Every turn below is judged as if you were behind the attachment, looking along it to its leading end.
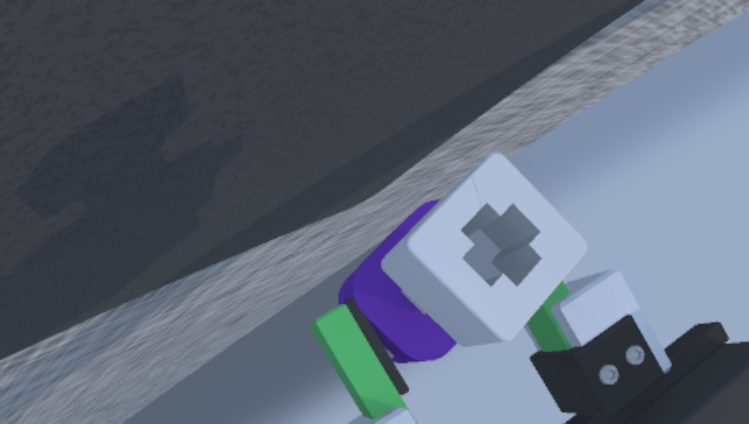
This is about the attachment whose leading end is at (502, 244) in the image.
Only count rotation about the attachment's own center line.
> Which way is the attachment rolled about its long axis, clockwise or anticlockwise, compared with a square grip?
clockwise
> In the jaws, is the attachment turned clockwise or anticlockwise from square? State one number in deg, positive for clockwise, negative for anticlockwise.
16.0
